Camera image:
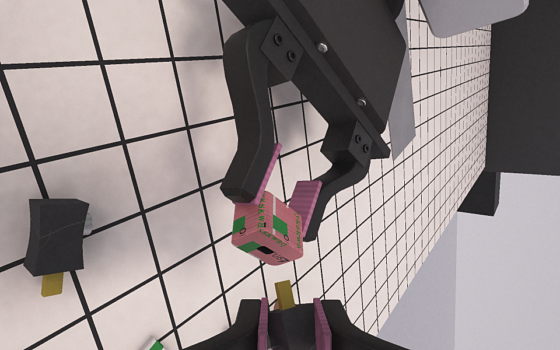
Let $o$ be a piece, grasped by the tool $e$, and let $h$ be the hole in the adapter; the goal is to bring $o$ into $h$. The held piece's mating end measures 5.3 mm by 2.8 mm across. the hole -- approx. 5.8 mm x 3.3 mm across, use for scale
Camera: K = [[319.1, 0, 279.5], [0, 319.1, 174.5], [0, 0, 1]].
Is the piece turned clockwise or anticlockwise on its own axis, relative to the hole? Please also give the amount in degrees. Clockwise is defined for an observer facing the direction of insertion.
Can't tell exactly from this view: somewhere between 12° anticlockwise and 43° anticlockwise. A closer look or another angle would help.

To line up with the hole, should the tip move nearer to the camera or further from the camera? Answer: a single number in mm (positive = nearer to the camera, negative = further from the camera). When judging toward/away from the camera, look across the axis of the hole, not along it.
7

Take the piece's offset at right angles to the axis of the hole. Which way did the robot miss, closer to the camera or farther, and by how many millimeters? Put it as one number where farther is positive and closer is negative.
+7 mm

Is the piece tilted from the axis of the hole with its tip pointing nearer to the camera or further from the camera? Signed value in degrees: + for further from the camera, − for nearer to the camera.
-22

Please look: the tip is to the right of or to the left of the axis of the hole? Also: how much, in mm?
right, 6 mm

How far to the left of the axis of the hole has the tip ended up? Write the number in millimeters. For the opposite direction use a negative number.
-6

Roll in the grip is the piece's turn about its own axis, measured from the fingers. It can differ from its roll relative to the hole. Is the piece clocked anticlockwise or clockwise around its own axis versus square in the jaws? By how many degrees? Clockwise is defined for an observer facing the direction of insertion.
Unclear from this view: somewhere between 42° clockwise and 11° clockwise. I'd look again from closer, or from another side.
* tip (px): (282, 281)
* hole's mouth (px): (265, 250)
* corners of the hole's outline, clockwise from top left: (256, 248), (263, 245), (274, 251), (266, 254)
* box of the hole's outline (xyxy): [256, 245, 274, 254]
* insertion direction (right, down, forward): [0.00, -0.77, 0.64]
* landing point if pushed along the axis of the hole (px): (281, 259)
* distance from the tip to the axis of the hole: 9 mm
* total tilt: 25°
